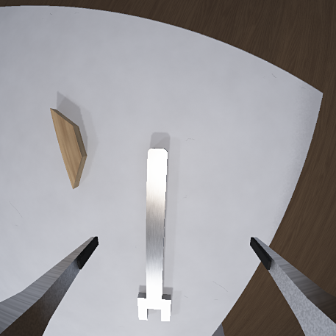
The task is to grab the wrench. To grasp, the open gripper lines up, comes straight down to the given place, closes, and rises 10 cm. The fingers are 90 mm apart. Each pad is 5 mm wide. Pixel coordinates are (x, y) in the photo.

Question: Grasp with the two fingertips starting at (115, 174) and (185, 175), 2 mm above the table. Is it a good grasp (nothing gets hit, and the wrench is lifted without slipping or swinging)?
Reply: No.
